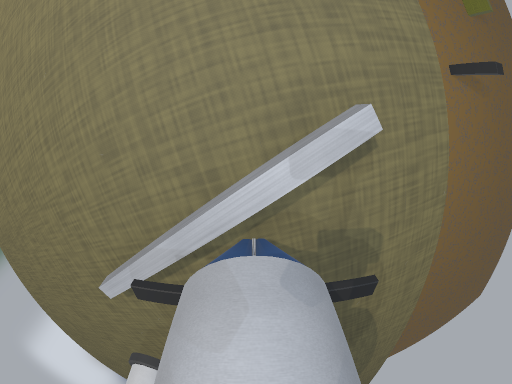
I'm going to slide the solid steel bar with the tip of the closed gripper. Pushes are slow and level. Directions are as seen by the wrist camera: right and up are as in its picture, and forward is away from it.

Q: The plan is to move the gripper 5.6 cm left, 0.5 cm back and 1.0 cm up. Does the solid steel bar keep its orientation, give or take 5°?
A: Yes.

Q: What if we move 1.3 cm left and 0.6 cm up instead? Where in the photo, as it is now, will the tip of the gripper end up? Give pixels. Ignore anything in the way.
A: [234, 234]

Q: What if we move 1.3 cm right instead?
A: [272, 243]

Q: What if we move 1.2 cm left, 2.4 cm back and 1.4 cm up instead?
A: [229, 229]

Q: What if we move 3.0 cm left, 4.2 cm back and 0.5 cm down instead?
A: [189, 273]

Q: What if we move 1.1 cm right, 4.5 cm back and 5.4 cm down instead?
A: [273, 353]
